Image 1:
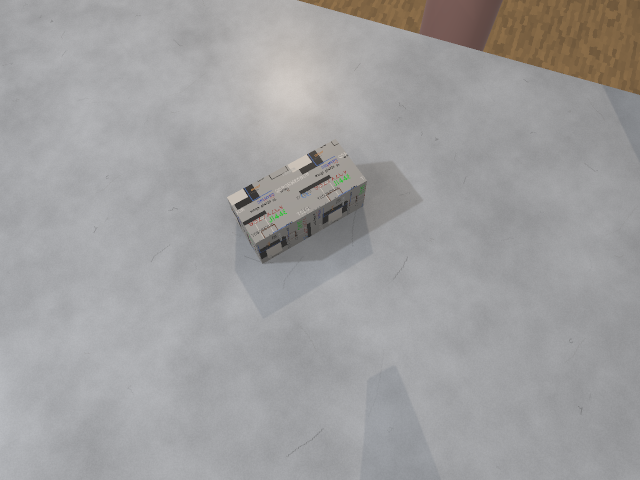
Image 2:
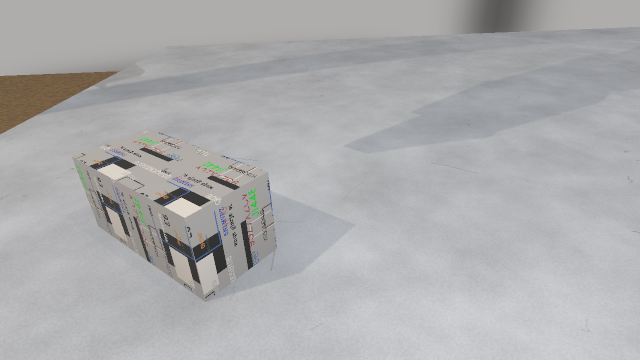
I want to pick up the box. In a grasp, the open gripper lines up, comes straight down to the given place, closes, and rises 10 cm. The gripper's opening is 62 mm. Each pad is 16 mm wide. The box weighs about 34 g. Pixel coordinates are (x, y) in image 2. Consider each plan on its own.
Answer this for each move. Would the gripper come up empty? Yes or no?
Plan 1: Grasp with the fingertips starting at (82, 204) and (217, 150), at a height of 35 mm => No
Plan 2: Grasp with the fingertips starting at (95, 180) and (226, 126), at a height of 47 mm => Yes
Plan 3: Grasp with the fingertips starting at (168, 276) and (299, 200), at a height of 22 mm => No
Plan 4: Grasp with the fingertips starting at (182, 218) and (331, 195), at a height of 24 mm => Yes
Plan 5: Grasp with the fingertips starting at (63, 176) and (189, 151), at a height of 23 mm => Yes
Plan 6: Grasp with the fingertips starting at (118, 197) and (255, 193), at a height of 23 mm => Yes
